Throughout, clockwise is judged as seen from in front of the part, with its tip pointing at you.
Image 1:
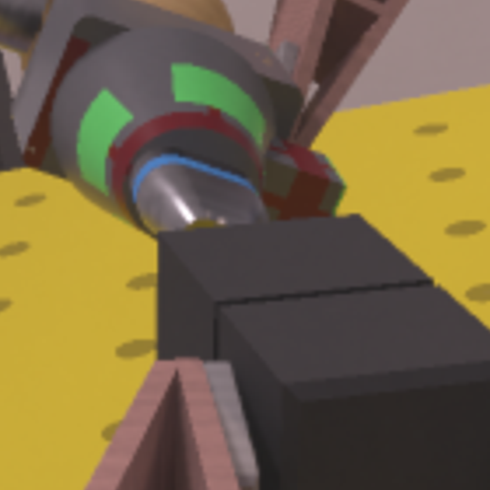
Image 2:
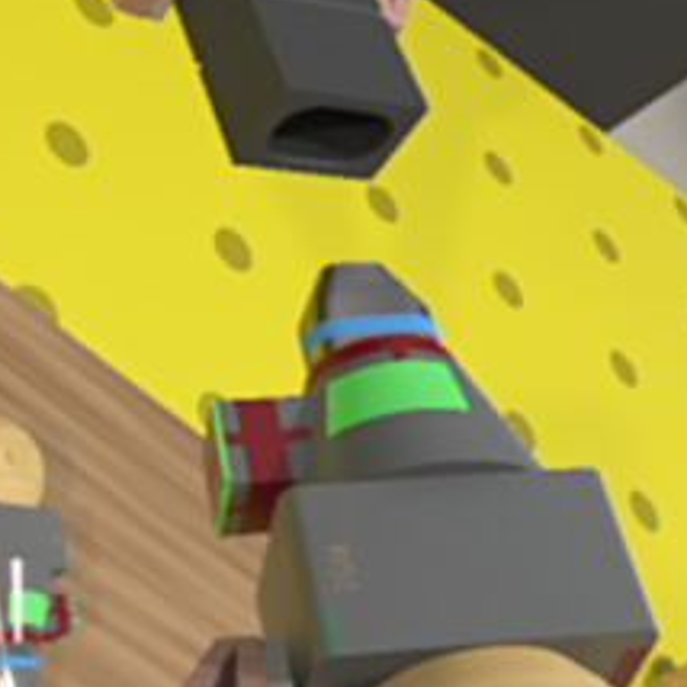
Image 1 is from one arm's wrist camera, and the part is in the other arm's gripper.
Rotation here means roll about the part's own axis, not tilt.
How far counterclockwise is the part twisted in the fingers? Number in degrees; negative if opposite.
6
